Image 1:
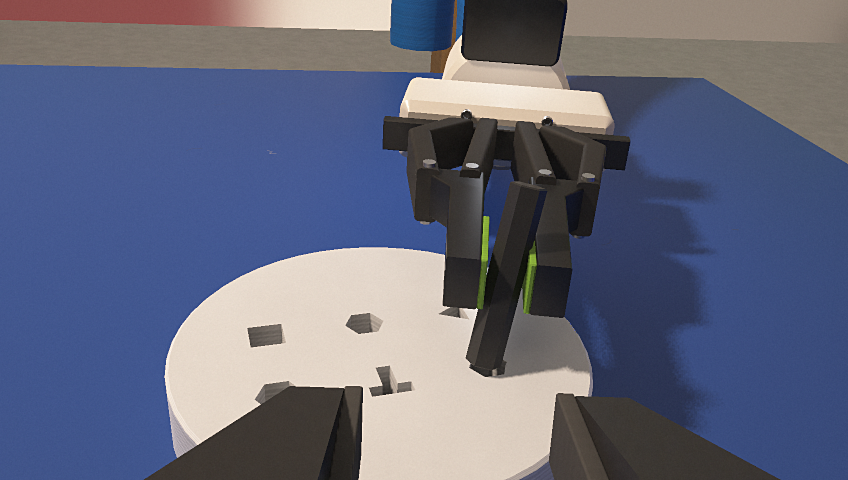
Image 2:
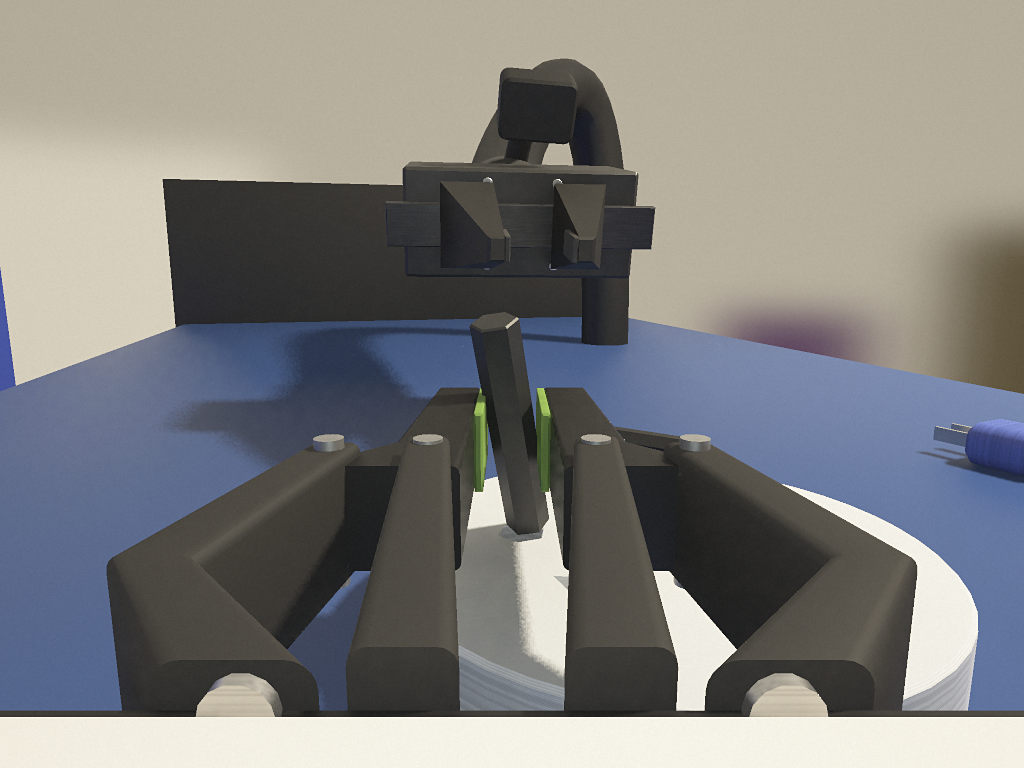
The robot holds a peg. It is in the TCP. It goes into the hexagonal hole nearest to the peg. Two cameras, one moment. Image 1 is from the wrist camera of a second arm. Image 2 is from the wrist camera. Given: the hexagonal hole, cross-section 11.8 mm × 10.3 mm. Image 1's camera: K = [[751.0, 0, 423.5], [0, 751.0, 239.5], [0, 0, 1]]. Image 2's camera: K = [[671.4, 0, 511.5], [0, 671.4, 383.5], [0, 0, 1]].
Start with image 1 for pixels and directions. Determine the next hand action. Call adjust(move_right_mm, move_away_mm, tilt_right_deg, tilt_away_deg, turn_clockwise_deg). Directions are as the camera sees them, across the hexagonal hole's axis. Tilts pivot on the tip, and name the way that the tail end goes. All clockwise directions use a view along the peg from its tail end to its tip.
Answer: adjust(1.6, 2.0, -7, -17, -23)
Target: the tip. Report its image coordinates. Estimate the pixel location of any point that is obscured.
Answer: (482, 363)
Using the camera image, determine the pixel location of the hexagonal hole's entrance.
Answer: (488, 364)
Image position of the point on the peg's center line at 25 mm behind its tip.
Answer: (503, 284)
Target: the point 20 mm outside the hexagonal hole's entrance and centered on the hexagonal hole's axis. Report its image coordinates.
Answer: (494, 309)
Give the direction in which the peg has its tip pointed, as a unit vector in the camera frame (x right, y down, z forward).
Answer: [-0.22, 0.95, 0.19]
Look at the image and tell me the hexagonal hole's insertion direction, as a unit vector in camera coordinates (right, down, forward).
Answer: [-0.06, 0.88, 0.46]
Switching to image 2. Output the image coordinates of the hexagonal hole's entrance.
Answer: (521, 532)
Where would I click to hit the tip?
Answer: (528, 522)
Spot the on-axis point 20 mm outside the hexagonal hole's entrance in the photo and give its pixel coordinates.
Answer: (521, 454)
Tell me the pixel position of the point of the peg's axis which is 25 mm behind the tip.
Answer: (513, 438)
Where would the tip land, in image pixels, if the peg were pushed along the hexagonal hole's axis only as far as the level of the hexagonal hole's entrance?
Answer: (528, 529)
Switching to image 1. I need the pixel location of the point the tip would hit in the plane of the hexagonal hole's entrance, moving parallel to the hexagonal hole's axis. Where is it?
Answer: (482, 368)
